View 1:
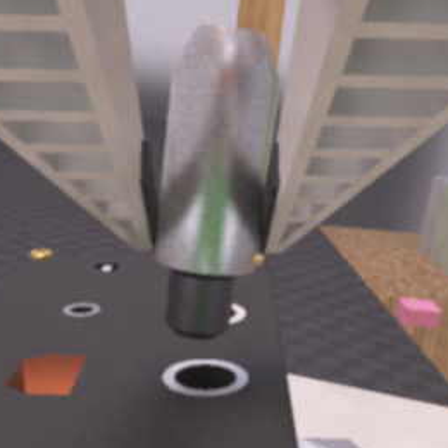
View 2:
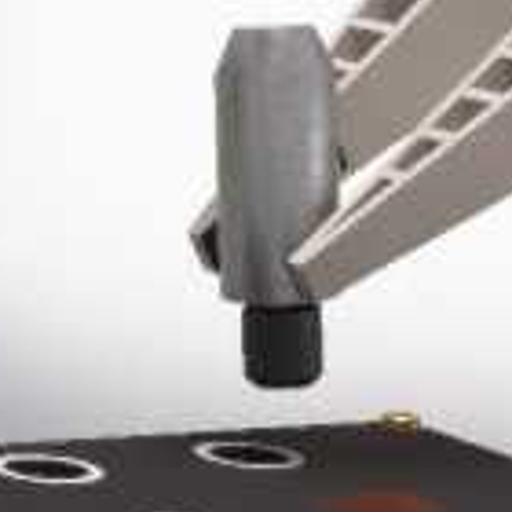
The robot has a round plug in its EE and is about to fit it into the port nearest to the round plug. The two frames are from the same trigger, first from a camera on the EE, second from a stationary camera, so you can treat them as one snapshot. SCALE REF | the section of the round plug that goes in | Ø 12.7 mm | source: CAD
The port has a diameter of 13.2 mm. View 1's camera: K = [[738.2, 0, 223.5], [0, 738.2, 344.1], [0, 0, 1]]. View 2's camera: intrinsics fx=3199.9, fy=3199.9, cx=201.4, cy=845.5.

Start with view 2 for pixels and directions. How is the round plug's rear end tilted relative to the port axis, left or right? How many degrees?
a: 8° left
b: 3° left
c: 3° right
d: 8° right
a
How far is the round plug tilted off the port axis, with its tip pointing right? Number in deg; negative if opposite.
8
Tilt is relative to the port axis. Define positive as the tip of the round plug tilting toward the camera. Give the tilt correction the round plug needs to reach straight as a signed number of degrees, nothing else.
-2
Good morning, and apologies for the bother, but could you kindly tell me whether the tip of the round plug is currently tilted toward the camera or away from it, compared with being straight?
Toward
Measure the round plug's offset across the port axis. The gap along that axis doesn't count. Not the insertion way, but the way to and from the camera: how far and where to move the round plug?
1.2 mm closer to the camera
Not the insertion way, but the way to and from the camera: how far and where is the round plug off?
1.2 mm too far from the camera
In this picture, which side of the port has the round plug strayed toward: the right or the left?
It has strayed toward the right.
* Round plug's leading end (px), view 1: (196, 332)
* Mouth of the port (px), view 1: (205, 376)
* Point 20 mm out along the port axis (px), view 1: (206, 284)
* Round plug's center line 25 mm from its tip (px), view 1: (211, 205)
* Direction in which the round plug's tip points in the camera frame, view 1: [-0.12, 0.95, 0.30]
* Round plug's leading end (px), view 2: (283, 385)
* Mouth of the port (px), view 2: (249, 455)
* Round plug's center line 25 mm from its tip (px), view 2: (279, 224)
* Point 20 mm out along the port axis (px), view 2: (262, 329)
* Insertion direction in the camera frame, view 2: [-0.10, 0.94, 0.33]
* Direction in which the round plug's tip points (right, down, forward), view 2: [0.04, 0.95, 0.30]
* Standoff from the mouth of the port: 11.4 mm
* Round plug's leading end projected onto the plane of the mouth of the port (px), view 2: (276, 456)
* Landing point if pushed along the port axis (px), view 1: (195, 385)
